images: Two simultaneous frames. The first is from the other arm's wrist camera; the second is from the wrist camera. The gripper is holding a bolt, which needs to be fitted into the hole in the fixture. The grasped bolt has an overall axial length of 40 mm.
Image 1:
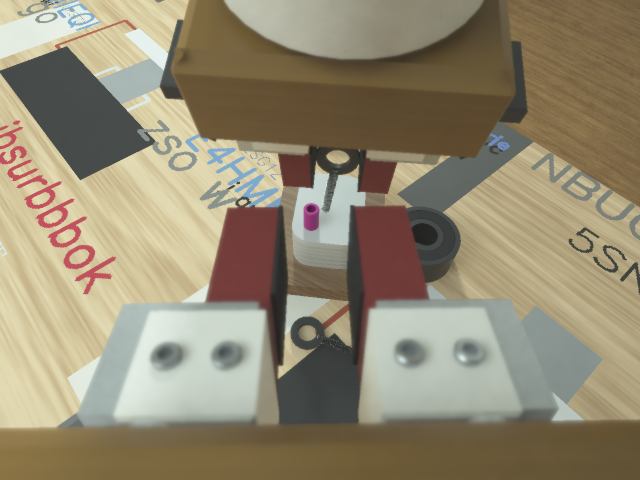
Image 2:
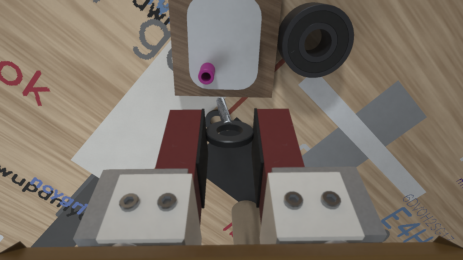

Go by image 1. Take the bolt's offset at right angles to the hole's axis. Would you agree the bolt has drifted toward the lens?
Yes
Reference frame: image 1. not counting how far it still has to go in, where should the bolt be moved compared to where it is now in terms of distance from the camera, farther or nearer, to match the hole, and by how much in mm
farther, 8.4 mm
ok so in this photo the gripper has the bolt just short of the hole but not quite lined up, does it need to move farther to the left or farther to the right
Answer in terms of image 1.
farther to the left
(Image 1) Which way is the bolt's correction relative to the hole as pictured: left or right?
Left
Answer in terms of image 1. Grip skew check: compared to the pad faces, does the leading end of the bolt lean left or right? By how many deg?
7° left
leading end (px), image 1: (325, 209)
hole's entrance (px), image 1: (311, 208)
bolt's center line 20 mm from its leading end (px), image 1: (332, 178)
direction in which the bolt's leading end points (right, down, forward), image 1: [-0.14, 0.57, 0.81]
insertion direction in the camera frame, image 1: [-0.02, 0.57, 0.82]
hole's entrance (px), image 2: (206, 77)
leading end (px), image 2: (220, 100)
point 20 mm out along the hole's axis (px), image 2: (202, 91)
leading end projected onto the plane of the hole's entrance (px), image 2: (221, 93)
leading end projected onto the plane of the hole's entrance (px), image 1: (324, 223)
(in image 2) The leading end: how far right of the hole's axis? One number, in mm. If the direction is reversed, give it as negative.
8.1
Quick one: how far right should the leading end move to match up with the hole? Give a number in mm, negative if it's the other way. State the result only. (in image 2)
-8.1
